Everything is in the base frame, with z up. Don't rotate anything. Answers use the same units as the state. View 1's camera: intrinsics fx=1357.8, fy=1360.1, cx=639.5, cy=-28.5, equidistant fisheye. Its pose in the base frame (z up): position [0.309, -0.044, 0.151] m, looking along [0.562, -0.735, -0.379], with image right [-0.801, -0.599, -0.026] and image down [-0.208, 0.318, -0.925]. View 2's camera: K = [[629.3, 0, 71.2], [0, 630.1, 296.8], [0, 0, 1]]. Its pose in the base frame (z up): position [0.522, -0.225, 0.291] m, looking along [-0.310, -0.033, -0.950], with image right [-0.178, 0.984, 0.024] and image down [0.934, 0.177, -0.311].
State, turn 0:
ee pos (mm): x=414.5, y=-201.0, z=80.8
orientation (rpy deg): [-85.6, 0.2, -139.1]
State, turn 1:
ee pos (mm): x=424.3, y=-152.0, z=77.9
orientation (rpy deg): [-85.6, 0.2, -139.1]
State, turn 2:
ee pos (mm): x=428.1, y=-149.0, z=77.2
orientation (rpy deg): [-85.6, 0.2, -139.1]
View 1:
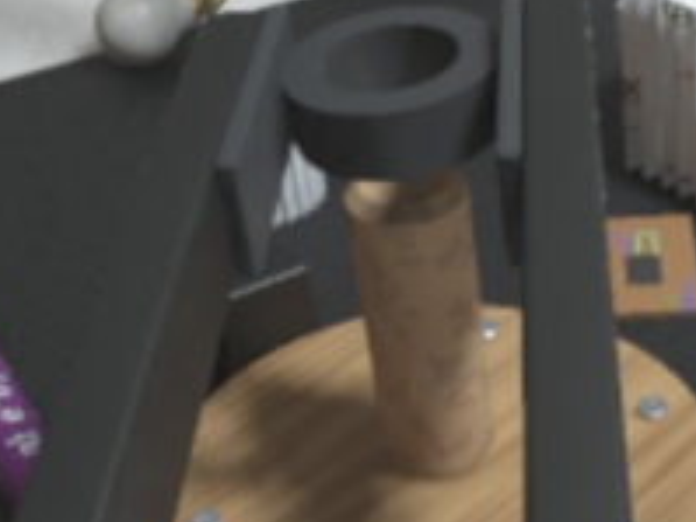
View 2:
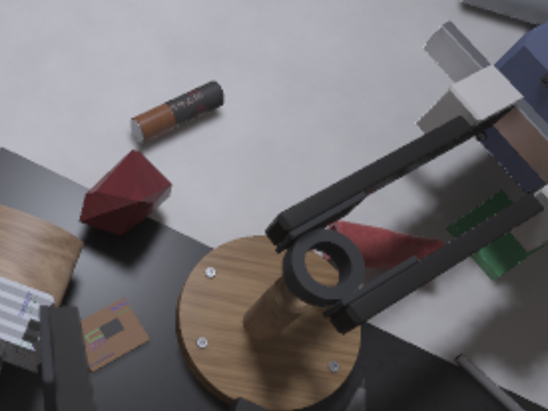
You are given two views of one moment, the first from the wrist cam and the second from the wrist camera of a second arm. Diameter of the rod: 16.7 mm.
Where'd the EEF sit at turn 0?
x=414.5, y=-201.0, z=80.8
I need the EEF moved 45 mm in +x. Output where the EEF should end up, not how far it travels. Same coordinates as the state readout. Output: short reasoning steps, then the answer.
Now at x=428.1, y=-149.0, z=77.2
Move by x=45.0, y=0.0, z=0.0
x: 428.1 + 45.0 = 473.1
y: -149.0 + 0.0 = -149.0
z: 77.2 + 0.0 = 77.2
Answer: x=473.1, y=-149.0, z=77.2
